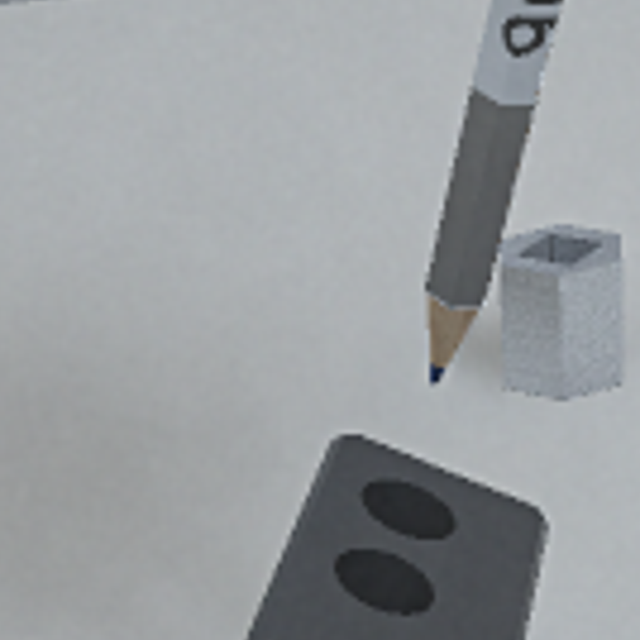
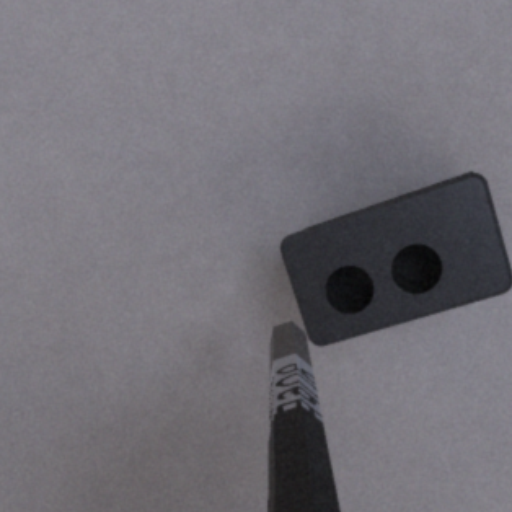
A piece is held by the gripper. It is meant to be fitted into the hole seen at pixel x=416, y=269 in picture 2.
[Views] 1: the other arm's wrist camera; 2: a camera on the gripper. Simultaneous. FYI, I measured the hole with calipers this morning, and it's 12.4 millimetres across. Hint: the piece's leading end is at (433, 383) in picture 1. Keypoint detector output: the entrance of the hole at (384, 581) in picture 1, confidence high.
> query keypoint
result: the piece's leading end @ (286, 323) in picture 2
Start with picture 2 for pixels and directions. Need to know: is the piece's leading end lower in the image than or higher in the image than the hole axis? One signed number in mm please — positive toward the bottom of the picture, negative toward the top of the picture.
13

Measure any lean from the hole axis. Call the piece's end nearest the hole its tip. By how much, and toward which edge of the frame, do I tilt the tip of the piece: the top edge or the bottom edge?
3° toward the bottom edge

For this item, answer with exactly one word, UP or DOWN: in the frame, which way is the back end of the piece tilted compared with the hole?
DOWN

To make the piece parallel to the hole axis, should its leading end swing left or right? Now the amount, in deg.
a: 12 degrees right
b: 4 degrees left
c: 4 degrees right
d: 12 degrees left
a

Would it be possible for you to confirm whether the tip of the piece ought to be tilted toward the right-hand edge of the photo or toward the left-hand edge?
It ought to be tilted toward the right-hand edge.

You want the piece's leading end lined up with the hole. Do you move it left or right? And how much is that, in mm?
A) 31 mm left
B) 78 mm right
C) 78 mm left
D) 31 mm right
D

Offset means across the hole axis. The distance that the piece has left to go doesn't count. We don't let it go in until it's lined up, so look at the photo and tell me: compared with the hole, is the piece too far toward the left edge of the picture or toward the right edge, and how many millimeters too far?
Toward the left edge, 31 mm
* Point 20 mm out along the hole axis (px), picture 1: (443, 440)
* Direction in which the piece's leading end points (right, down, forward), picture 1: [-0.19, 0.67, 0.71]
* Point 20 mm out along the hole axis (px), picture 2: (415, 277)
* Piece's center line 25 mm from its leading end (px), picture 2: (288, 350)
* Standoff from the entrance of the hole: 9 mm
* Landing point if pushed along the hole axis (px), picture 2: (293, 318)
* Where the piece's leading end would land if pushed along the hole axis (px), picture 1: (410, 442)
